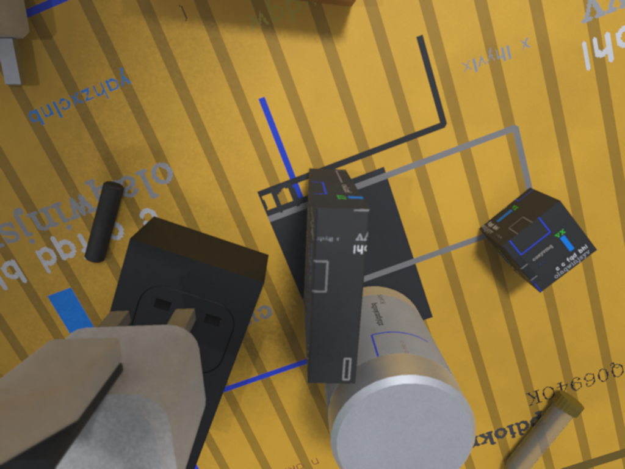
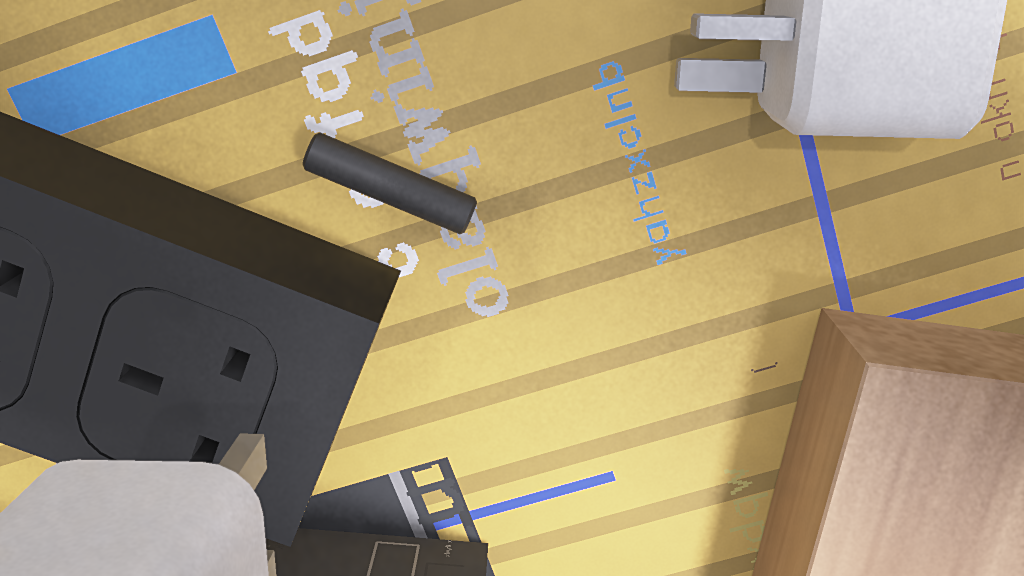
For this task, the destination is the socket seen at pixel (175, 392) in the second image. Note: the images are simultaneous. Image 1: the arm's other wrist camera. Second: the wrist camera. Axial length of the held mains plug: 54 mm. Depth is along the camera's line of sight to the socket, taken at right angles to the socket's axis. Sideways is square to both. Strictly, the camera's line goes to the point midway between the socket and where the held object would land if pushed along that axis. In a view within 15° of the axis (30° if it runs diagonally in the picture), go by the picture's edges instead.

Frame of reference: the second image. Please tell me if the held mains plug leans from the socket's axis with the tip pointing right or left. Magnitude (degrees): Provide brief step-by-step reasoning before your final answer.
Tip at (204, 506)
10 mm back along its center line: (182, 539)
If it were straight, that would be at (183, 541)
The difference has a component of 2.0 px left
At about 6.31 px/mm, that's 2.0 / 6.31 = 0.3 mm
Its back end leans asin(0.3 / 10) = 2° that way, so its tip points right
Final answer: right, 2°

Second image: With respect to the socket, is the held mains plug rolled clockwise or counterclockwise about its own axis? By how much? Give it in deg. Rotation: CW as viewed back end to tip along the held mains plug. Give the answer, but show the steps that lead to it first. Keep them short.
Across its tip, its midline runs from (137, 505) to (271, 508)
Matched to the socket, that would run from (139, 482) to (268, 531)
So it's rolled about 23° counterclockwise
Final answer: counterclockwise, 23°

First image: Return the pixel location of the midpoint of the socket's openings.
(181, 331)

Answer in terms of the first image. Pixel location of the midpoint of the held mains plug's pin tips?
(157, 339)

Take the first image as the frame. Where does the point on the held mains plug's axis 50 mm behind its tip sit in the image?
(94, 449)

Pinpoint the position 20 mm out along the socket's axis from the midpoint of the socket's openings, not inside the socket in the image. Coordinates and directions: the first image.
(169, 356)

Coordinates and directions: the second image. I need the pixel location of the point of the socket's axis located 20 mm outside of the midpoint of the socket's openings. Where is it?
(137, 439)

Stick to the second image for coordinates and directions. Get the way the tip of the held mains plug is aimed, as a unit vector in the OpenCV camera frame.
[0.04, -0.30, 0.95]

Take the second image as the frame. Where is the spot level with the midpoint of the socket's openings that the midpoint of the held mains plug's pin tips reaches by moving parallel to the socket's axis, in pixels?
(264, 405)

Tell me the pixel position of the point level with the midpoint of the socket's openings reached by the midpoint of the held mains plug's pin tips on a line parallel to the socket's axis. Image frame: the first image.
(183, 292)

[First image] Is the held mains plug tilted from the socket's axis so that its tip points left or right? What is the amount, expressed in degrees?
right, 1°
